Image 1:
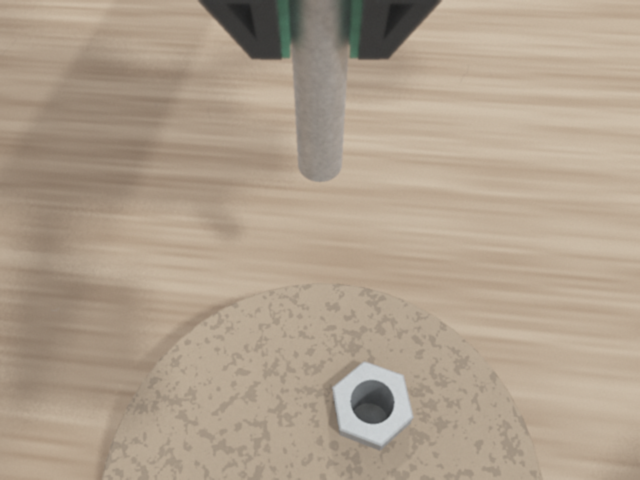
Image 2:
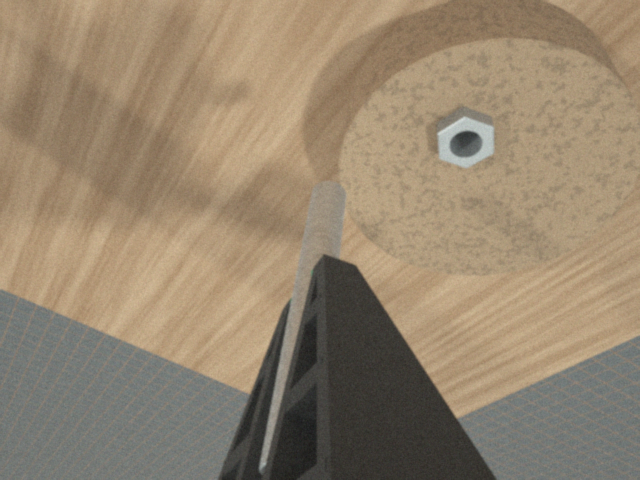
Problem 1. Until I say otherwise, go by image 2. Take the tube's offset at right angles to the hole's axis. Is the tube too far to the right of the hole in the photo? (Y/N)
N

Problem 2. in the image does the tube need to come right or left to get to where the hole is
right

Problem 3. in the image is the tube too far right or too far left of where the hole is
too far left

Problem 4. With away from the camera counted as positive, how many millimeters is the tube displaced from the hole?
-11.0 mm

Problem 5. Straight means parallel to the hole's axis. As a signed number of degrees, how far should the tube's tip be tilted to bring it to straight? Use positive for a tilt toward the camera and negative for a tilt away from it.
+2°

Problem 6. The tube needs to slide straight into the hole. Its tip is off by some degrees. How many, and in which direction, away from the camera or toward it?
2 degrees, away from the camera.
